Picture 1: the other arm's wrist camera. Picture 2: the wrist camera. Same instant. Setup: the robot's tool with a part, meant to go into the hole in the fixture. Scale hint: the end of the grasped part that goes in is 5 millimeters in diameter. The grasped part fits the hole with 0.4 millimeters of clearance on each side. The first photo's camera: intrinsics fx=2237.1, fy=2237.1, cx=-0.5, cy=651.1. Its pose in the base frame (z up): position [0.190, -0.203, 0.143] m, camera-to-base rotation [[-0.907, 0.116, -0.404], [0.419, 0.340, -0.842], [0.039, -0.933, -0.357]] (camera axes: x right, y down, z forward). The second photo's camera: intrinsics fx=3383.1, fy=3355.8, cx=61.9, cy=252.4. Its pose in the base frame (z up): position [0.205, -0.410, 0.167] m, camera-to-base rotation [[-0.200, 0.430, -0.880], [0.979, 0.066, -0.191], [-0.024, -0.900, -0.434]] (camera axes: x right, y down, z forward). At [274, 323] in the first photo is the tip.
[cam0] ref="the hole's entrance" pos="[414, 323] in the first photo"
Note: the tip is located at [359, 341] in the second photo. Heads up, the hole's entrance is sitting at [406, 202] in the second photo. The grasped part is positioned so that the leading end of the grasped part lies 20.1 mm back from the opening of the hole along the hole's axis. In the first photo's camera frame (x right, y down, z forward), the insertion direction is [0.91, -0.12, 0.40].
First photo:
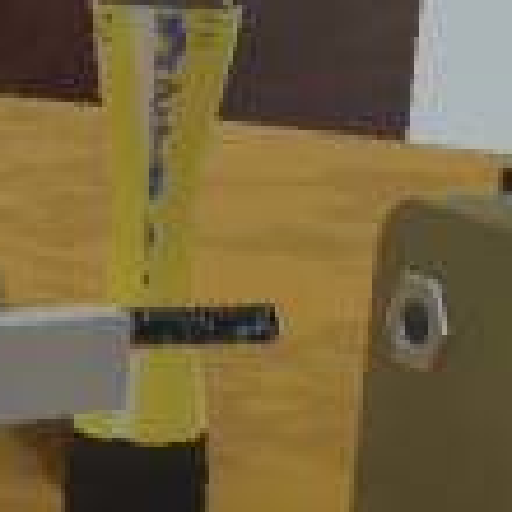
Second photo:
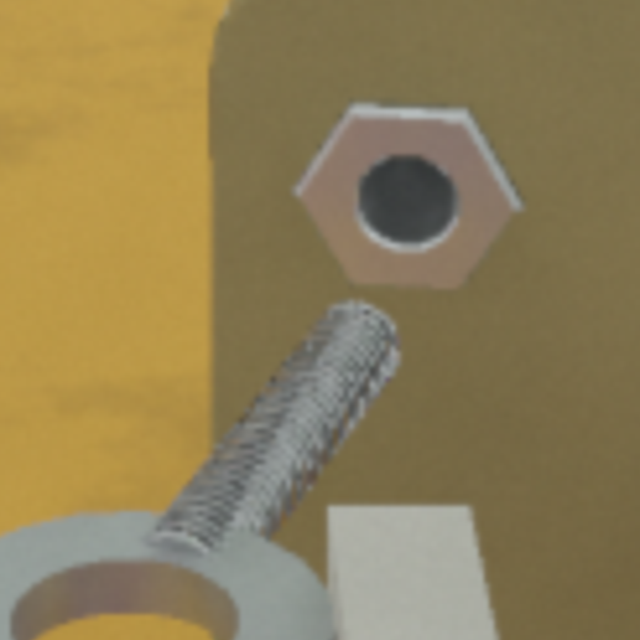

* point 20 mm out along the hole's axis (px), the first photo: [275, 332]
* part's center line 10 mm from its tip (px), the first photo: [194, 325]
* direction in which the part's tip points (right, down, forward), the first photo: [0.98, -0.06, 0.20]
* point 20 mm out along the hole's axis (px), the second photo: [364, 358]
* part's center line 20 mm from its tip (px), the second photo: [219, 525]
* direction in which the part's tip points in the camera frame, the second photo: [0.41, -0.43, 0.81]
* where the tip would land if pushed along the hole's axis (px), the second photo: [402, 185]
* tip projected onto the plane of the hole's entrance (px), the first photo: [413, 314]

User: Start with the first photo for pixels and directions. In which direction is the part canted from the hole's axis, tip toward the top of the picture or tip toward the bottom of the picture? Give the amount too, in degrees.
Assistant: down, 1.9°

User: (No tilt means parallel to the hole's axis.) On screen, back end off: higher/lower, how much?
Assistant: Higher, 1.9°

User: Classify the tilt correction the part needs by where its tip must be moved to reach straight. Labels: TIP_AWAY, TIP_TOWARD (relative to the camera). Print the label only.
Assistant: TIP_AWAY

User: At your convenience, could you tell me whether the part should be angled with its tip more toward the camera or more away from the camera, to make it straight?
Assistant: Away

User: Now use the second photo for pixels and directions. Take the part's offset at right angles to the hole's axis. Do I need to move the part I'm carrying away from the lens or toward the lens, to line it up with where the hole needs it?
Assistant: I need to move it away from the lens.

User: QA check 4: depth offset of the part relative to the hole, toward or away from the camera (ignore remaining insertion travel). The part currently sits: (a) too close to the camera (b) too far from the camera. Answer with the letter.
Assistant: a

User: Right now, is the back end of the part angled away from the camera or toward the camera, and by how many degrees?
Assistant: Away from the camera, 4.1 degrees

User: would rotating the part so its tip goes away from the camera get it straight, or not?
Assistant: yes
